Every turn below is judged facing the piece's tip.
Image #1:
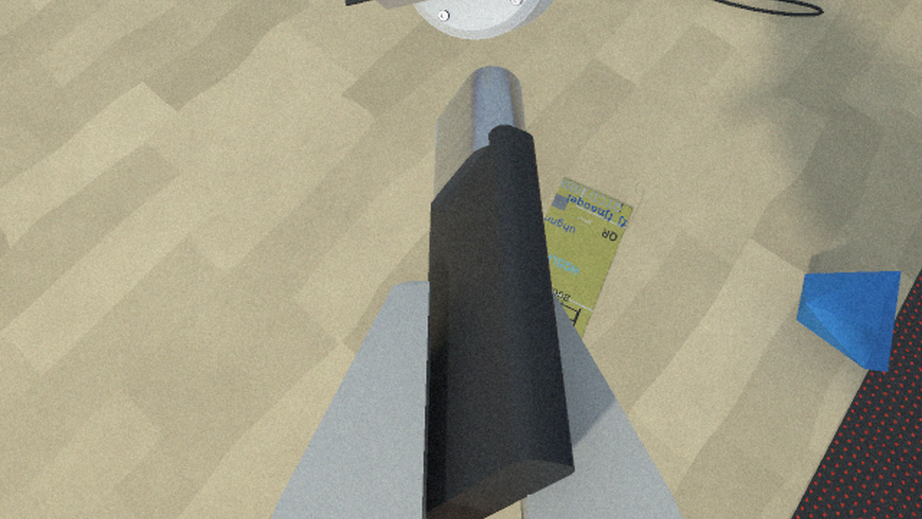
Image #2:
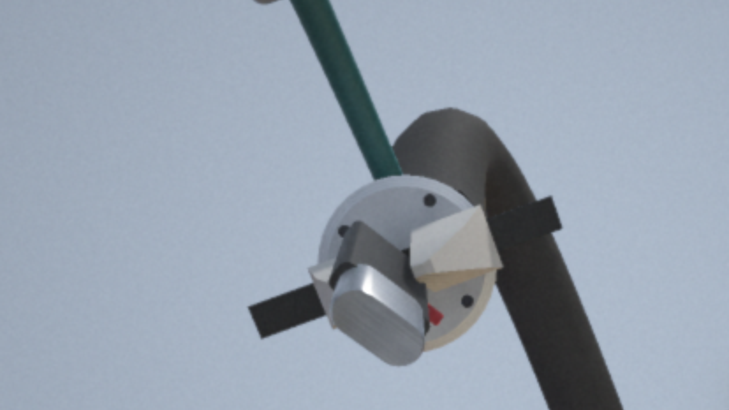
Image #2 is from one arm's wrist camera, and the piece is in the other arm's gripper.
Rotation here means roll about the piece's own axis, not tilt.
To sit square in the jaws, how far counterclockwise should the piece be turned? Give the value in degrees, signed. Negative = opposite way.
-31

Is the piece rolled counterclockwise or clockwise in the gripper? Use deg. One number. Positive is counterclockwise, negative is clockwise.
31
